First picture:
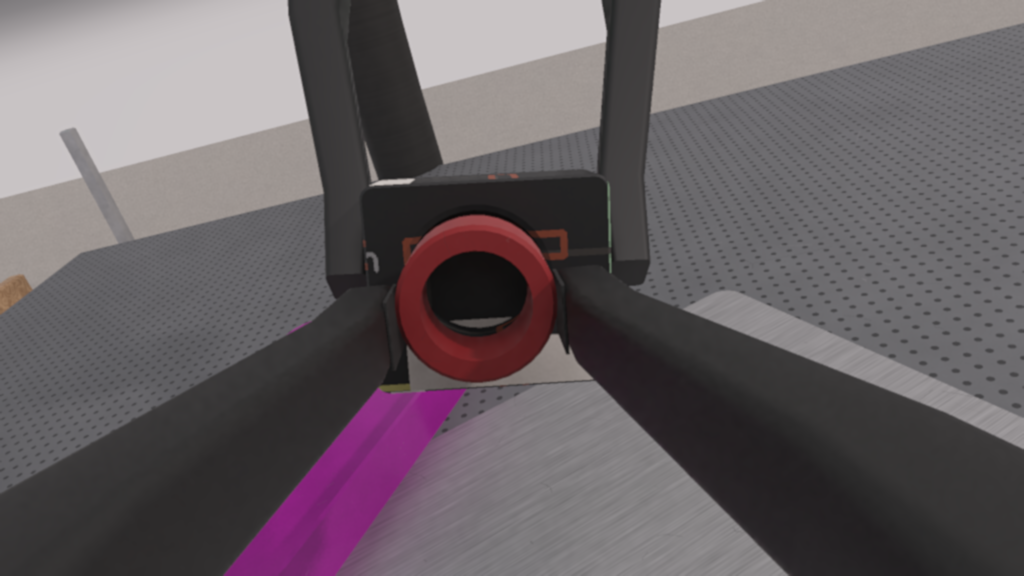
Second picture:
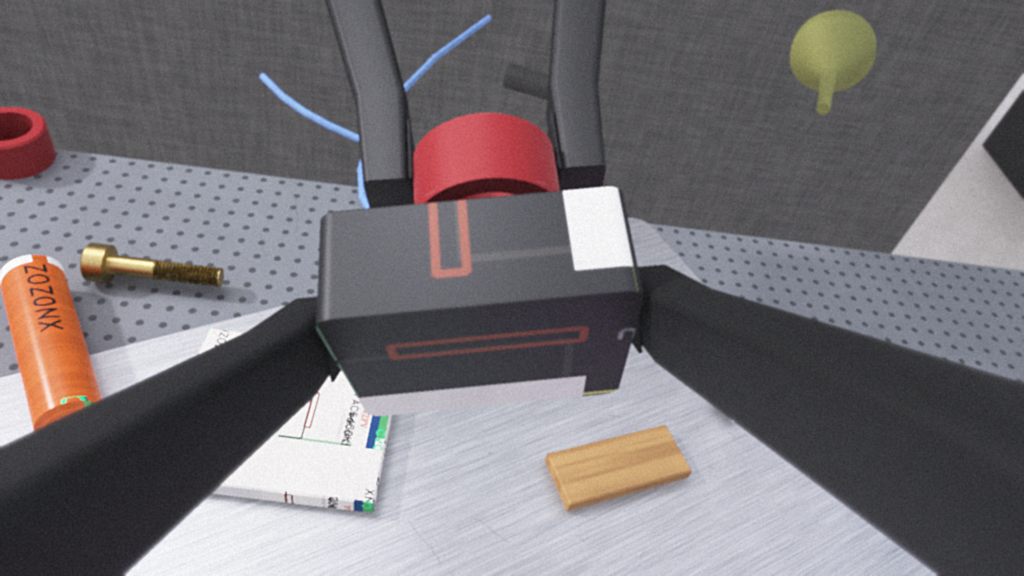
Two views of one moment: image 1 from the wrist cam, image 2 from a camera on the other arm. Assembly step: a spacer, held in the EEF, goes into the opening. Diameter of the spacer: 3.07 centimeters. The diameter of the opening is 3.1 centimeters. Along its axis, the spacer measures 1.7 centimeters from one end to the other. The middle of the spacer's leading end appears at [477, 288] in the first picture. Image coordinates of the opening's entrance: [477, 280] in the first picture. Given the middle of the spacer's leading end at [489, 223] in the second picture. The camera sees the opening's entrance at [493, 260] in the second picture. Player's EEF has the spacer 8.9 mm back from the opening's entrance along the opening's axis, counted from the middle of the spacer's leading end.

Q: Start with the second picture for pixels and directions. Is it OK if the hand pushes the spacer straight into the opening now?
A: Yes. It's lined up and straight, so guide it straight in.
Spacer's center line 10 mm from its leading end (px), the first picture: [476, 298]
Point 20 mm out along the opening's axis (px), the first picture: [476, 300]
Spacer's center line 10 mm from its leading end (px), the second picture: [485, 184]
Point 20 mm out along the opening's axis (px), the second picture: [485, 180]
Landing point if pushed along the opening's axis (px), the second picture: [493, 259]
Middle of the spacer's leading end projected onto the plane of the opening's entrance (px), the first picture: [477, 280]
